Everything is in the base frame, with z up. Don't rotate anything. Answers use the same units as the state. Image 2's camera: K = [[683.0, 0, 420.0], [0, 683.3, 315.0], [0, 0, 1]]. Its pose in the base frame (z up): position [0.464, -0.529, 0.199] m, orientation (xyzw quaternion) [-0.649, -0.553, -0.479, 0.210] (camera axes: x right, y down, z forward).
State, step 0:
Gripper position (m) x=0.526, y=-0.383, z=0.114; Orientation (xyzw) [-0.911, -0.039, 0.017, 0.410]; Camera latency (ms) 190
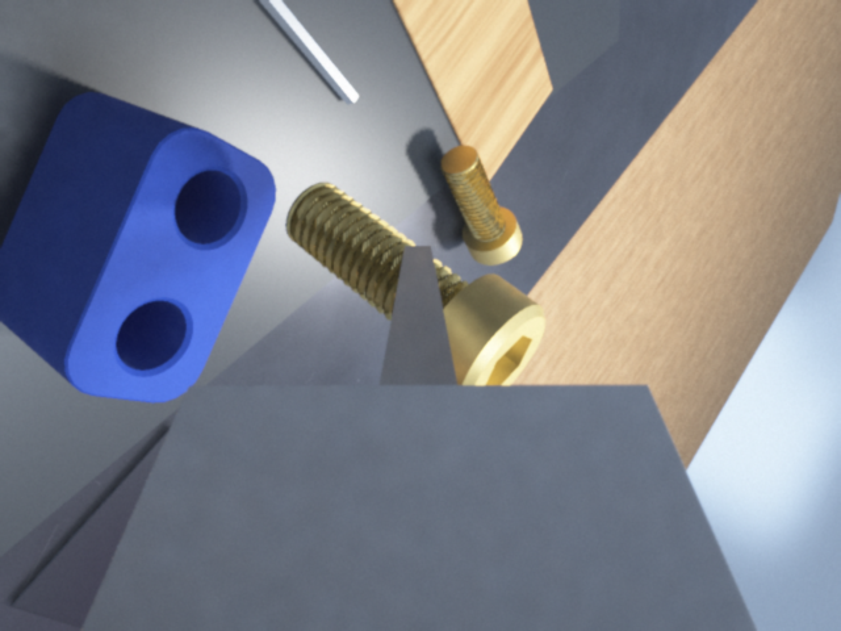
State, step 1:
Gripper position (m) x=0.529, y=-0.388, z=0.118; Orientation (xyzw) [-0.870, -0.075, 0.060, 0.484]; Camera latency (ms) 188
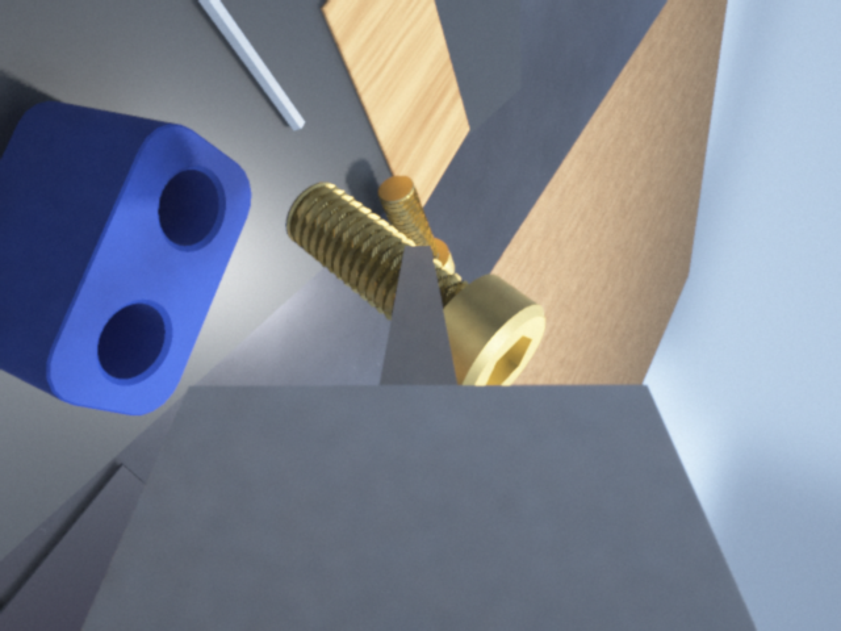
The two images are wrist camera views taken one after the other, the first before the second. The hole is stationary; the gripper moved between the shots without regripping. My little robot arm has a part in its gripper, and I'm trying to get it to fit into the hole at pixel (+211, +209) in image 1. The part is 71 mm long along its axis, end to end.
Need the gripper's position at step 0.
x=0.526, y=-0.383, z=0.114

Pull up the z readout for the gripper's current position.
0.118 m

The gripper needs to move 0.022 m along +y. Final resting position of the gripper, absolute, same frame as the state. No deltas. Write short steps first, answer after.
Now at x=0.529, y=-0.388, z=0.118
Move by x=0.000, y=0.022, z=0.000
x: 0.529 + 0.000 = 0.529
y: -0.388 + 0.022 = -0.366
z: 0.118 + 0.000 = 0.118
=> x=0.529, y=-0.366, z=0.118

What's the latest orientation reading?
[-0.870, -0.075, 0.060, 0.484]
